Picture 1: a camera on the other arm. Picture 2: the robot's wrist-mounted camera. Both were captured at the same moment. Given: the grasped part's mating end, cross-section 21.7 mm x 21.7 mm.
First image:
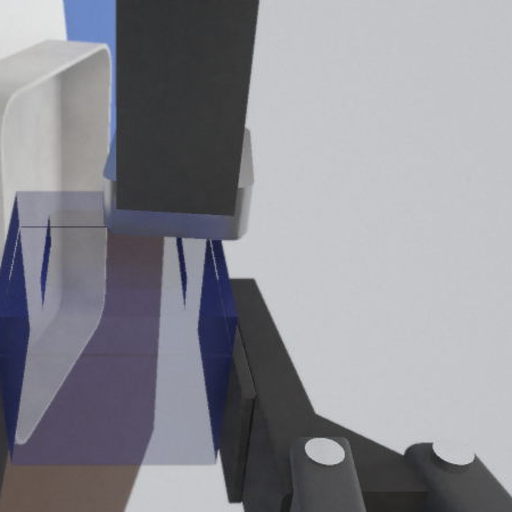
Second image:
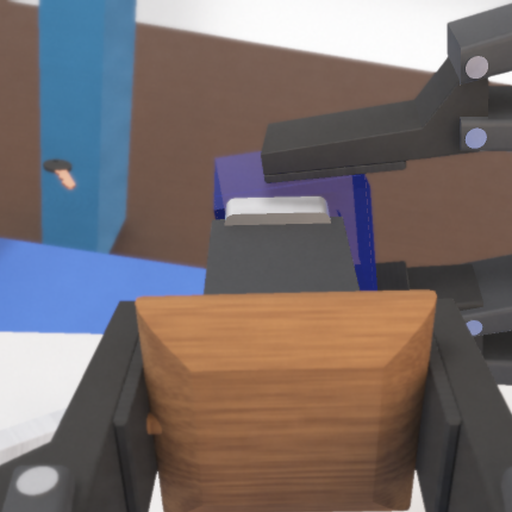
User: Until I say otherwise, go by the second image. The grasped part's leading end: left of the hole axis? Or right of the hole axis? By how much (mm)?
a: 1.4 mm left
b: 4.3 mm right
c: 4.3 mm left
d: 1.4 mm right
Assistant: c
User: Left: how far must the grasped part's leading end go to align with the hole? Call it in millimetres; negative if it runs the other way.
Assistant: -4.3
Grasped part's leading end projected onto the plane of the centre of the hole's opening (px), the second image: [275, 230]
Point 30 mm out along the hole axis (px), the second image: [313, 338]
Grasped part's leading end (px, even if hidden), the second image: [276, 241]
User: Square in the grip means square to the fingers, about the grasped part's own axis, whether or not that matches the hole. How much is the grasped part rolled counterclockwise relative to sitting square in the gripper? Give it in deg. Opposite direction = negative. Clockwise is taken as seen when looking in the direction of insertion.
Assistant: 0
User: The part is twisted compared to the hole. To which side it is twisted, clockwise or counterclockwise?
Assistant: Clockwise
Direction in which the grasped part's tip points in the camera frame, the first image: [0.00, 0.80, 0.61]
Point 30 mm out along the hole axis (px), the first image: [113, 61]
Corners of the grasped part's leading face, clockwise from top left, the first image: [121, 171], [240, 177], [243, 241], [105, 233]
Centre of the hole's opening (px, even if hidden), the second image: [300, 267]
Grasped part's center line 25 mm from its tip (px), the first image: [186, 45]
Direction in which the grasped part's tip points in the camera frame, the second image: [-0.01, -0.54, 0.84]
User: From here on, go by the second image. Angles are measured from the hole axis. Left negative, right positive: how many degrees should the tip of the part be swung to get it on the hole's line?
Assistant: -2°
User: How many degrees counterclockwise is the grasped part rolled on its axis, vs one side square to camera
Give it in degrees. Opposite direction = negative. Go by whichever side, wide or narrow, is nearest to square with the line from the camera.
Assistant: -2
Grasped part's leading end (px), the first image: [177, 203]
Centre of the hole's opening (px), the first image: [113, 246]
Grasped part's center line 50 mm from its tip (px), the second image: [284, 378]
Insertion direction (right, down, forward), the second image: [-0.04, -0.53, 0.84]
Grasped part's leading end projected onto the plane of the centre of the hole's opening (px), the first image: [175, 230]
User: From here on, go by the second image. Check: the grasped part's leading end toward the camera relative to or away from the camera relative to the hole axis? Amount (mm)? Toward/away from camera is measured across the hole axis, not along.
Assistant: Toward, 10.3 mm
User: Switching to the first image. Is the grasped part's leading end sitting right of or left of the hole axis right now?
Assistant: Right
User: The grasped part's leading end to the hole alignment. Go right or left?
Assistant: Left
